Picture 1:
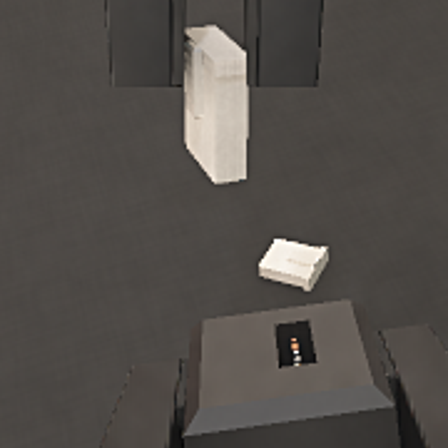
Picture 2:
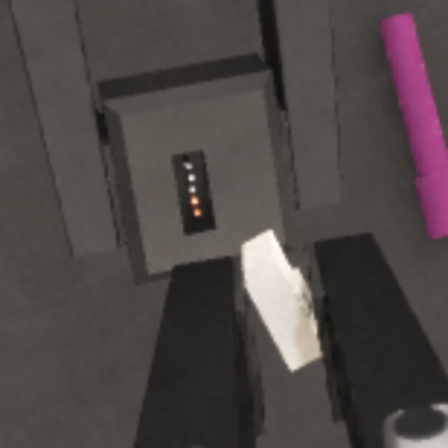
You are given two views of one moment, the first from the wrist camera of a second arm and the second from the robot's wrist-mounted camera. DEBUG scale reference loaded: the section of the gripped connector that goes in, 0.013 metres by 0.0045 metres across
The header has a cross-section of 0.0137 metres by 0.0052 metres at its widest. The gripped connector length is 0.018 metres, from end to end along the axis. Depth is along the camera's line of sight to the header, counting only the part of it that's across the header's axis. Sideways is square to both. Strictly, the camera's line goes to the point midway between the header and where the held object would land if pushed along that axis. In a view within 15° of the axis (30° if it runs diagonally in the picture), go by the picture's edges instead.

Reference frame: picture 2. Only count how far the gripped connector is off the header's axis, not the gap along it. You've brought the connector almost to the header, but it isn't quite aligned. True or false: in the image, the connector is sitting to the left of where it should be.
False

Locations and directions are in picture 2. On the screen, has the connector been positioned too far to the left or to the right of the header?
It has been positioned too far to the right.

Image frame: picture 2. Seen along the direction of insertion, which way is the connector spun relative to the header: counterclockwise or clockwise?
It's spun counterclockwise.

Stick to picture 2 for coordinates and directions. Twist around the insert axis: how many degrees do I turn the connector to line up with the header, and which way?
18°, clockwise

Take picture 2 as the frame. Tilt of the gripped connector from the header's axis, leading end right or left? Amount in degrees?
Right, 6°

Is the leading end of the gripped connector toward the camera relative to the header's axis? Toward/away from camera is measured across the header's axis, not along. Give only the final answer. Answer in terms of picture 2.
No

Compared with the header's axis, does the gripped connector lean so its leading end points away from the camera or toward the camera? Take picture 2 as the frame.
Away

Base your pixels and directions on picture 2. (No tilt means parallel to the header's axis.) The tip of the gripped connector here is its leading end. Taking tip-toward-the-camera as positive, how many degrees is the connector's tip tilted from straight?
-10 degrees

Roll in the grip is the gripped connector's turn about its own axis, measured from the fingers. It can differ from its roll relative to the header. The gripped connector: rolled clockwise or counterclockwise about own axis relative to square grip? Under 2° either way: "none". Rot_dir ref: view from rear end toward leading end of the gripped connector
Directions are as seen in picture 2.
Counterclockwise
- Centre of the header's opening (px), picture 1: [294, 342]
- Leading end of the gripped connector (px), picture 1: [215, 163]
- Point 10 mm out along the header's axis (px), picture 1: [286, 278]
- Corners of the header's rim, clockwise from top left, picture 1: [274, 324], [309, 319], [317, 362], [278, 368]
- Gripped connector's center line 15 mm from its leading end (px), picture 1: [215, 62]
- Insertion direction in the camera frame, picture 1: [0.12, 0.95, 0.30]
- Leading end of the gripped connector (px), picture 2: [277, 276]
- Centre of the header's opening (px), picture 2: [194, 192]
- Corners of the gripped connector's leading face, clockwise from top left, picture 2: [242, 244], [270, 229], [312, 308], [284, 323]
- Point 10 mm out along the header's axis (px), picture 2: [202, 213]
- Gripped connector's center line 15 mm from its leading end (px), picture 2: [281, 307]
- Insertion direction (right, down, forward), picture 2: [-0.23, -0.20, 0.95]
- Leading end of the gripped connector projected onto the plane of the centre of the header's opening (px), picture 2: [245, 215]
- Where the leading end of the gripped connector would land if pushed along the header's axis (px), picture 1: [240, 333]

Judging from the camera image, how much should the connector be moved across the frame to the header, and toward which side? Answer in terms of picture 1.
7.5 mm toward the right

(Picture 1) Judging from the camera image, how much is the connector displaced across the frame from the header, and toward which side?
7.5 mm toward the left
